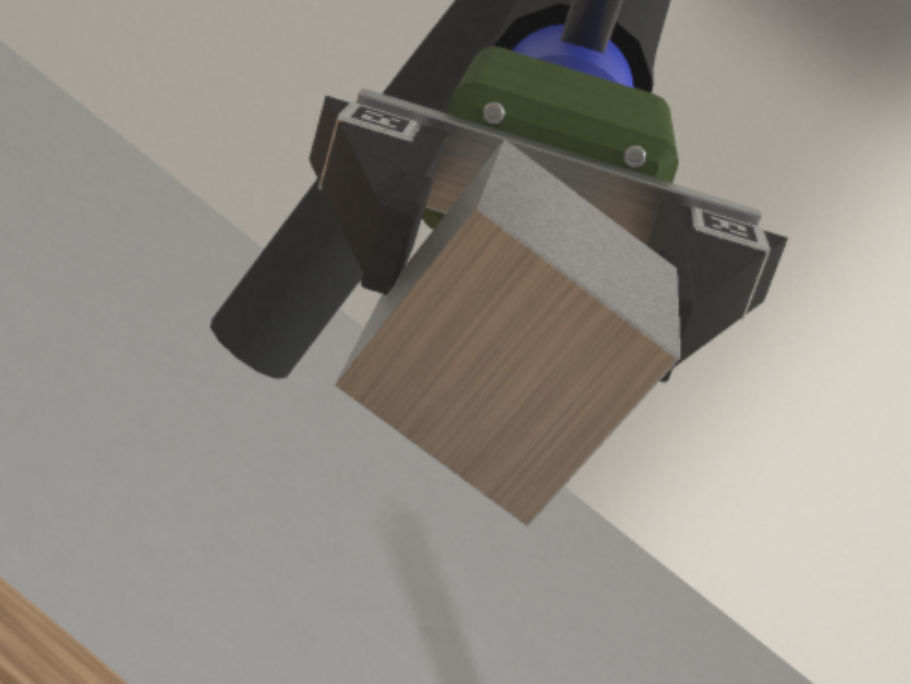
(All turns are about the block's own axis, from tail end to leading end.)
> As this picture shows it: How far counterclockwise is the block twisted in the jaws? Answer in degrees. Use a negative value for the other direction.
-20
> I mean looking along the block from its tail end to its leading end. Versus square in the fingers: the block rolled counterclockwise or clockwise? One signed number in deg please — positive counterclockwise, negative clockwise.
20
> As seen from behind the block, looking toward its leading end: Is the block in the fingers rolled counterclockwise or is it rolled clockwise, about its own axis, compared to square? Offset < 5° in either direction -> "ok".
Counterclockwise
